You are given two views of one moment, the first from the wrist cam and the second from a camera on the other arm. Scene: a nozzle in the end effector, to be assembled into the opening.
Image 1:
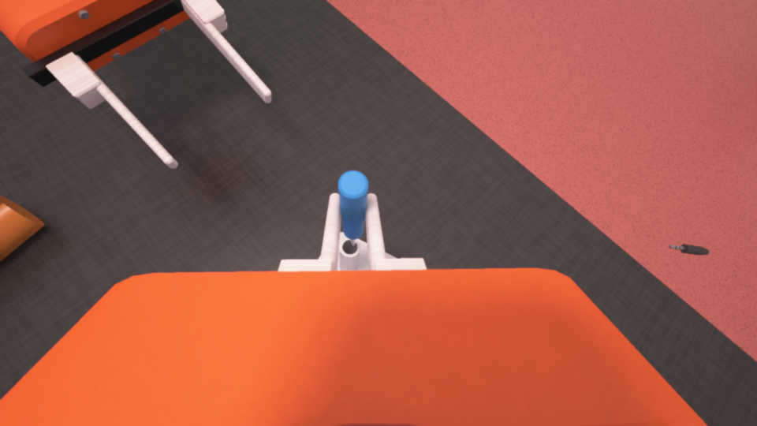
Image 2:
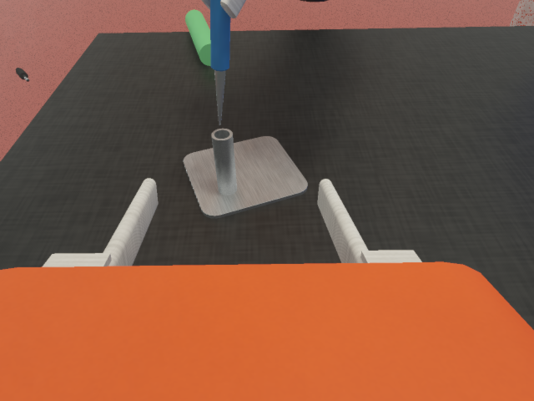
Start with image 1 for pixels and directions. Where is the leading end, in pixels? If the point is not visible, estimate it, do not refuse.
(353, 245)
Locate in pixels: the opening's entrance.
(350, 247)
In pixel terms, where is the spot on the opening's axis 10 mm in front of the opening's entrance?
(350, 242)
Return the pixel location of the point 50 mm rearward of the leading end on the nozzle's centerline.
(353, 225)
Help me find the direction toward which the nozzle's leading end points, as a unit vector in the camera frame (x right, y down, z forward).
[-0.07, 0.30, 0.95]
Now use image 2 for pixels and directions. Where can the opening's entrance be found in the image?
(222, 134)
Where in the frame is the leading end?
(219, 124)
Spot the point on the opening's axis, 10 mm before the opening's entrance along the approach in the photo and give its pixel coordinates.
(220, 121)
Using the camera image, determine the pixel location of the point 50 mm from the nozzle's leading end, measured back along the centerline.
(220, 50)
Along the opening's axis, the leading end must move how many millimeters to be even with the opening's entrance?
6.5 mm
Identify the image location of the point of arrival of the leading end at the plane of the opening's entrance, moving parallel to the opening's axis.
(220, 132)
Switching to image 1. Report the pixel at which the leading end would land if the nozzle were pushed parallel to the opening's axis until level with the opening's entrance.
(353, 247)
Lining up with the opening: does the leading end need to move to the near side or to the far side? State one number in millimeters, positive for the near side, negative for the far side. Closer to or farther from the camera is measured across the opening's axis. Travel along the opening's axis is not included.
-0.5
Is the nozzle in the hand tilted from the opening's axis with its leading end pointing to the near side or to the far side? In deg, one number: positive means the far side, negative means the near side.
+5.9
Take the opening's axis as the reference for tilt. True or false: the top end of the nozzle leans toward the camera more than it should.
True
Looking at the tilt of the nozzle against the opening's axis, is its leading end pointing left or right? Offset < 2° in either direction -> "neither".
neither
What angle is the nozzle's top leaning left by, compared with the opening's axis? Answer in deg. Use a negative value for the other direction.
+1.4
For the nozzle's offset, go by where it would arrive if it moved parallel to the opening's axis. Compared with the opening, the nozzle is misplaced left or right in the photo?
Right
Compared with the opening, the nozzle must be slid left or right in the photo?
Left
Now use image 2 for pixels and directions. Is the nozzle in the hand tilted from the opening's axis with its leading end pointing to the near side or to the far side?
Near side
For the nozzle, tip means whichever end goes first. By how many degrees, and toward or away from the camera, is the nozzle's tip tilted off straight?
2.3 degrees, toward the camera.
